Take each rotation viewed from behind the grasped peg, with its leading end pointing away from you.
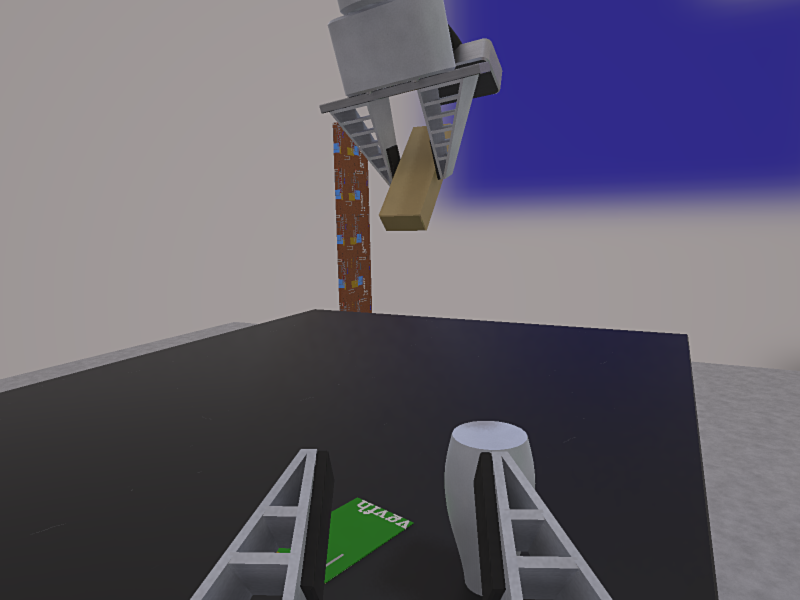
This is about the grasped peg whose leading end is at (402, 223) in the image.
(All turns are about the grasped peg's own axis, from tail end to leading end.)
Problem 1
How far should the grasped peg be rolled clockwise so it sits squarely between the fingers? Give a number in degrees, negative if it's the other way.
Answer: 6
